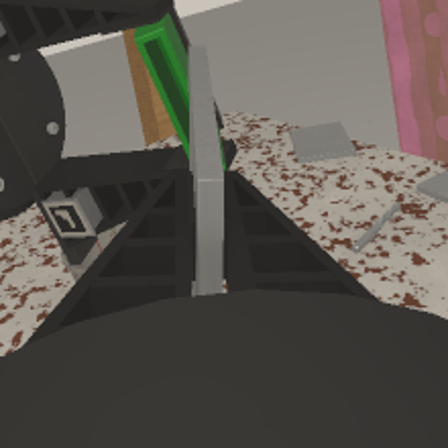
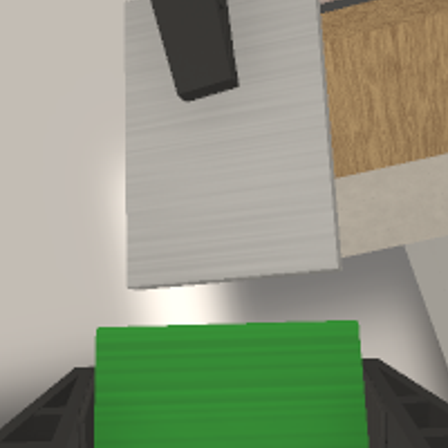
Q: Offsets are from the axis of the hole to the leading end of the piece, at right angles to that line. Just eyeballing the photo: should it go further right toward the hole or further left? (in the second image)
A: It should go further left.

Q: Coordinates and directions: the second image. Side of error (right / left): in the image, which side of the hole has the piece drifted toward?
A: Right

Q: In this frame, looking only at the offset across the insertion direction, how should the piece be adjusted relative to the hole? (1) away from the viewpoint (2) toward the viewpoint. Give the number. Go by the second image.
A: 2

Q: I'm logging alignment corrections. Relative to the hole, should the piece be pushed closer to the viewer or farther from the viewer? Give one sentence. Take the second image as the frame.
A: It should be pushed closer to the viewer.

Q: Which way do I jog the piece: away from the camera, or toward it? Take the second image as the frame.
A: toward
